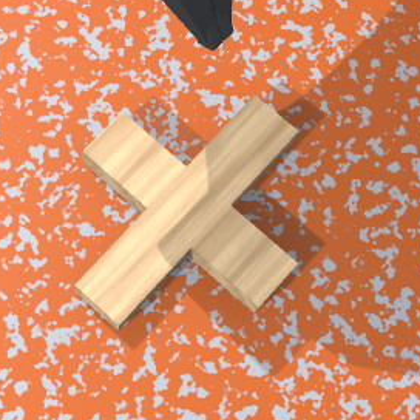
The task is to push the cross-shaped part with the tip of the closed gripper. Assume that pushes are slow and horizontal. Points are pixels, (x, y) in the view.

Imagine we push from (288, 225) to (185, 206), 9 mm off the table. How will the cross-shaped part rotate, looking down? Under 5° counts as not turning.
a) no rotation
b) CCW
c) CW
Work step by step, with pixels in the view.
In the view, it goes mostly left.
The center of mass is at (187, 211).
The push's line passes through the center of mass.
Pushing left, through the center of mass, slides it with almost no turn.
Answer: a
